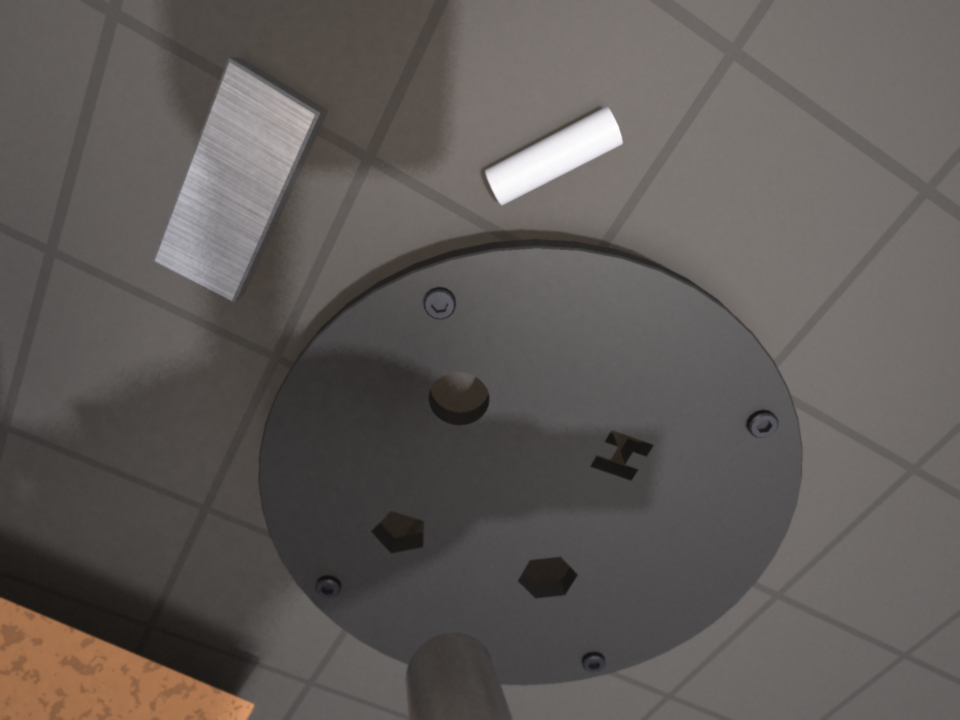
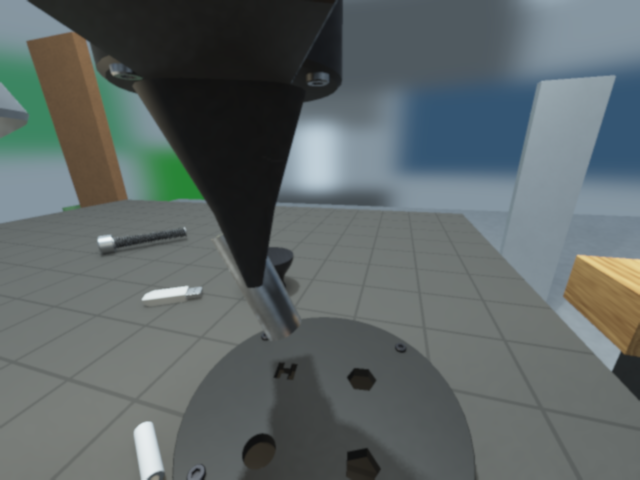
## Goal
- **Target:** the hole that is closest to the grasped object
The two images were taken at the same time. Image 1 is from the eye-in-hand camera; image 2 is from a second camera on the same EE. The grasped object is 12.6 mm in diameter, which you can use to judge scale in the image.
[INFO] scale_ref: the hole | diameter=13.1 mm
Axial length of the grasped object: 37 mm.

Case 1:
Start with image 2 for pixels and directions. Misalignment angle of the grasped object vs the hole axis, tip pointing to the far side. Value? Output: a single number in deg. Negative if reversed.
-12
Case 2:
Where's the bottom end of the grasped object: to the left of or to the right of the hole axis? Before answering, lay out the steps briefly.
Tip at (284, 327), hole at (259, 450)
Gap along the axis ≈ 54.8 mm
Pushed straight in, it lands at (293, 439)
Its miss has a component of 35.8 px right
Scale that way ≈ 2.62 px/mm
Offset = 35.8 / 2.62 = 13.7 mm
So: Right
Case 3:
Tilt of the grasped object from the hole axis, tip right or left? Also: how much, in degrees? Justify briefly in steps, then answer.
Tip at (284, 327)
10 mm back along its center line: (271, 303)
If it were straight, that would be at (282, 302)
The difference has a component of 11.2 px left
At about 3.11 px/mm, that's 11.2 / 3.11 = 3.6 mm
Its back end leans asin(3.6 / 10) = 21° that way, so its tip points right
So: 21 degrees right
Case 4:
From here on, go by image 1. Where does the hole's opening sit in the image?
(459, 399)
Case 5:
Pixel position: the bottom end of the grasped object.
(450, 675)
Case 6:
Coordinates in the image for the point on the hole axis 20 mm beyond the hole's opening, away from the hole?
(454, 453)
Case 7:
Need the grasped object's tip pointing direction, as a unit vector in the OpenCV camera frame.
[-0.18, -0.06, 0.98]
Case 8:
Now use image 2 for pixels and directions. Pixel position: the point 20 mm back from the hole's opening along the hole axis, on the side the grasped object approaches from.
(253, 413)
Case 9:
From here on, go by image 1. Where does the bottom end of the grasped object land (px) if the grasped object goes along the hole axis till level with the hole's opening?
(462, 452)
